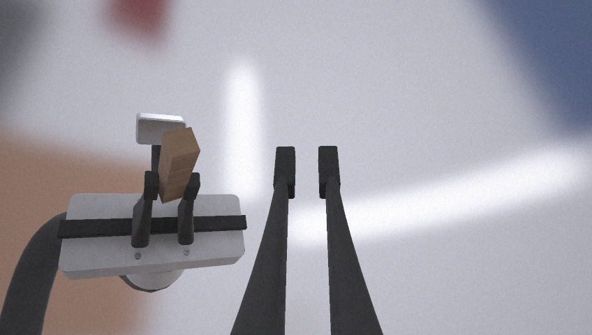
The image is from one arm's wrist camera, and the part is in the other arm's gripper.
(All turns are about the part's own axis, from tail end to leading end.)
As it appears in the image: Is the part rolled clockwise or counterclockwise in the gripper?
Counterclockwise

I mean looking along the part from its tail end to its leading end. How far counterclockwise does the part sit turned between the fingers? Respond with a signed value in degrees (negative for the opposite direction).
-19

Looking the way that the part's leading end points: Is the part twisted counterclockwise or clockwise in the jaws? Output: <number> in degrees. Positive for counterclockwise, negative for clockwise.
-19

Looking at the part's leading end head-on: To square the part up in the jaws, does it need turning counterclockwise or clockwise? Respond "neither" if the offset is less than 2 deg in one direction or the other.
Clockwise
